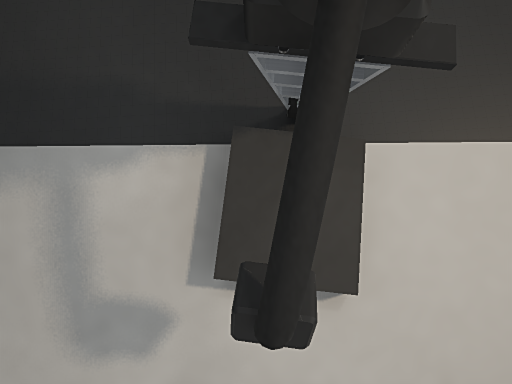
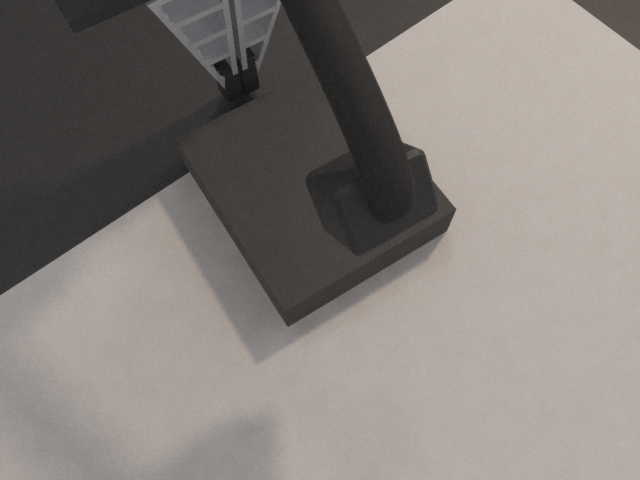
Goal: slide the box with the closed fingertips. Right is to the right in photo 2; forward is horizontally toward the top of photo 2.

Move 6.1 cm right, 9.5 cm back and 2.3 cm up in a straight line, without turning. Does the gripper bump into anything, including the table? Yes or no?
Yes
